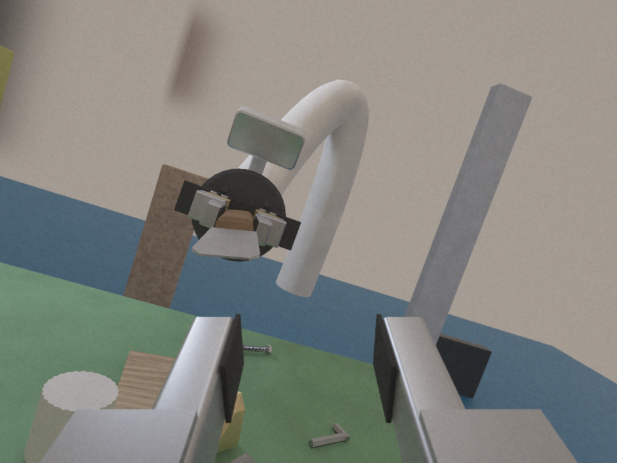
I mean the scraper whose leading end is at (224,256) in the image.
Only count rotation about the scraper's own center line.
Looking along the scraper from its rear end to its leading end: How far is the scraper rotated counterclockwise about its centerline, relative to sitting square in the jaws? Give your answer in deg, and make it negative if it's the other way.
-14

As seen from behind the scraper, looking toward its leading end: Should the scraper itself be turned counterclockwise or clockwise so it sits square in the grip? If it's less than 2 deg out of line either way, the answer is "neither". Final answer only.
Counterclockwise

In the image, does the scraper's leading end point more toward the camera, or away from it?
Toward

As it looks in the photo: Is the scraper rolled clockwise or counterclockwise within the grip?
Counterclockwise

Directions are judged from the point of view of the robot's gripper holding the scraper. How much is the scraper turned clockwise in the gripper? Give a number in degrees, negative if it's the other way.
14
